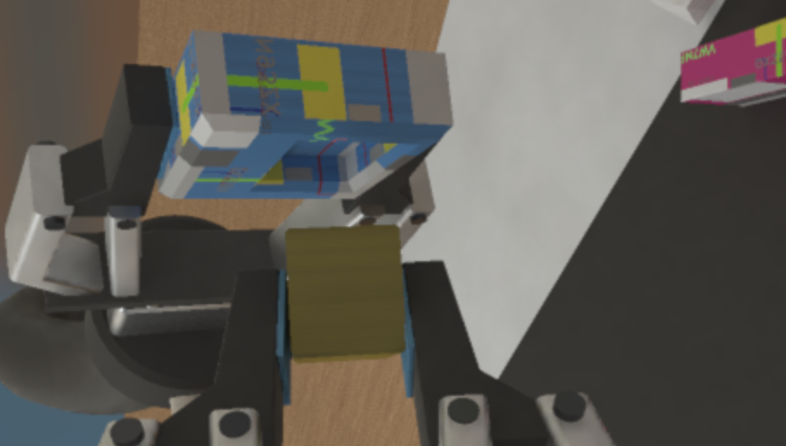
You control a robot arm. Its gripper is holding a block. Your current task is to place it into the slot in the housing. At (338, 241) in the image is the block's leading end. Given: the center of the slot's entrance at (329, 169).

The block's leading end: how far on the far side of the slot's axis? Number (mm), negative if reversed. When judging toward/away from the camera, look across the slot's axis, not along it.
-17
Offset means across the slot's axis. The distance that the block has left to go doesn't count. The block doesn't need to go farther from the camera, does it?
Yes, it does.
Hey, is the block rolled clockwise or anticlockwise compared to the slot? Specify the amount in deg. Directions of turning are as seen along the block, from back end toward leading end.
19° anticlockwise
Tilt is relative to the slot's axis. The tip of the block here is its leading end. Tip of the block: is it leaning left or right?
Right.
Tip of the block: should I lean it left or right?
Left.
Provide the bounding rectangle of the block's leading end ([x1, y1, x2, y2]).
[288, 224, 394, 256]
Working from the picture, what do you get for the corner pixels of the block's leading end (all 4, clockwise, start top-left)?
(288, 228), (394, 224), (379, 252), (291, 256)
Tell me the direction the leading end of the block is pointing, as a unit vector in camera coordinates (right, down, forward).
[-0.06, -1.00, 0.04]
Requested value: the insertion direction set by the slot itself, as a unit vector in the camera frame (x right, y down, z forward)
[-0.11, -0.99, 0.04]
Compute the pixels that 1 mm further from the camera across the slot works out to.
1.4
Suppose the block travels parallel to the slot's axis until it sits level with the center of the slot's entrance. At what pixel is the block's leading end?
(327, 142)
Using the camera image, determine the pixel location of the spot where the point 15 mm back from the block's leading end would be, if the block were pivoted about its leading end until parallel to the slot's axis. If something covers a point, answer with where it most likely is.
(347, 323)
